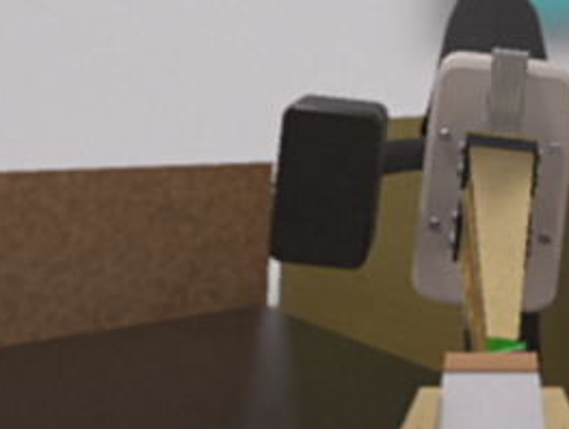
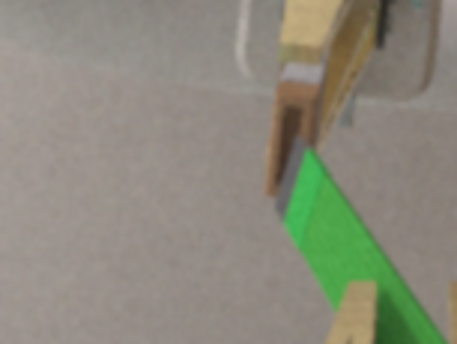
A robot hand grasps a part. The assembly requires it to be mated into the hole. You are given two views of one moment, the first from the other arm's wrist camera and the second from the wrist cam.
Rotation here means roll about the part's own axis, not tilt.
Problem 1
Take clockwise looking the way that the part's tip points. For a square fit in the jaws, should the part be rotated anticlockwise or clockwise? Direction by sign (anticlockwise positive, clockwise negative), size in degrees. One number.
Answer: 19
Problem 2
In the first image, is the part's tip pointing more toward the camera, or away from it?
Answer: toward
